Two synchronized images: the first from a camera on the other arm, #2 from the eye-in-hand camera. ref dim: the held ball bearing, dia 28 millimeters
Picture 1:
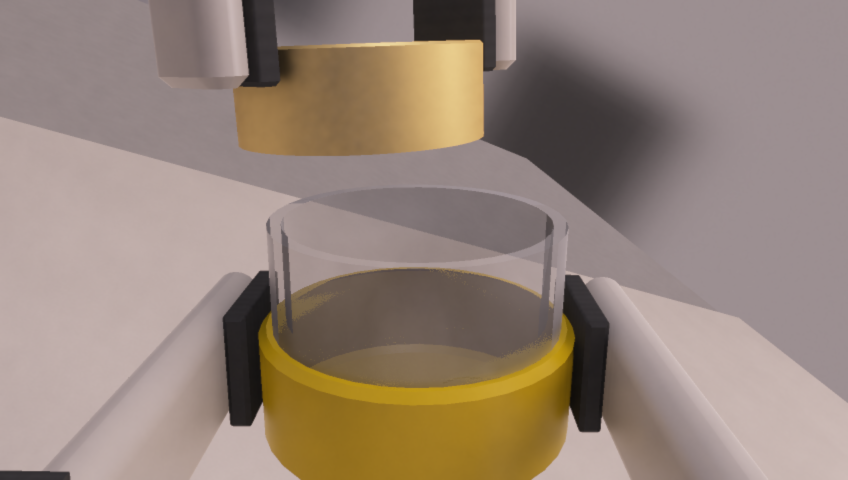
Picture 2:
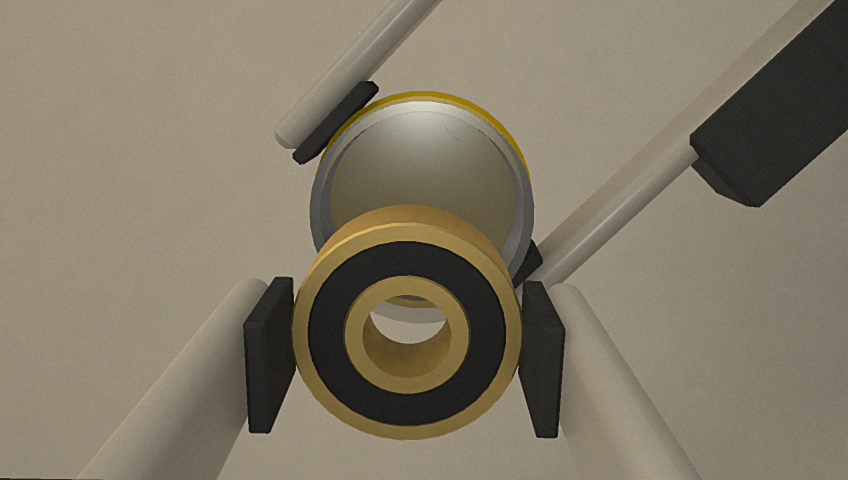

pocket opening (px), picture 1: [417, 218]
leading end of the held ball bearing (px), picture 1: [362, 137]
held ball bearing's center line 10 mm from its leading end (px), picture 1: [357, 48]
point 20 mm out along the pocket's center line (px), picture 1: [418, 21]
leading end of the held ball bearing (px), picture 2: [408, 306]
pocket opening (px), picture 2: [421, 215]
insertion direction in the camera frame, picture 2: [0.01, -0.20, 0.98]
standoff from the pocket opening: 7 mm
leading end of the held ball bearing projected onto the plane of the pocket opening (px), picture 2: [410, 292]
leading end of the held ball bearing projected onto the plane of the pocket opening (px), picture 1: [363, 196]

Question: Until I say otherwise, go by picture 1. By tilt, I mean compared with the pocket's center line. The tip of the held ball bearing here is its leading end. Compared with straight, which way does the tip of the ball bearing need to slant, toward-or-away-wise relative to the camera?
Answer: Away from the camera

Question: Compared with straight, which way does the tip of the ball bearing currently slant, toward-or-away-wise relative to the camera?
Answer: Toward the camera

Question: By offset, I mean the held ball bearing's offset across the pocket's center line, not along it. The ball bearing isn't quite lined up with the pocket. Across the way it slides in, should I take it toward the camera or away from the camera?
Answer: toward

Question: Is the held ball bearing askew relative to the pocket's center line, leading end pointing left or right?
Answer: right

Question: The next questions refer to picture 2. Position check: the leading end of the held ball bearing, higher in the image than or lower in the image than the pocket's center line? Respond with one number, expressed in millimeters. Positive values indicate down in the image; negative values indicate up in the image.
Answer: 11

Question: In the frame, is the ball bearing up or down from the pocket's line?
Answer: It's down from the line in the frame.

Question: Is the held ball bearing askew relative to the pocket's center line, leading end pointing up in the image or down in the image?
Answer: up

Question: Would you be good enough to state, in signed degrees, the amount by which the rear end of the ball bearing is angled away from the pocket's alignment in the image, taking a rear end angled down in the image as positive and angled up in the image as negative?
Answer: +3.2°
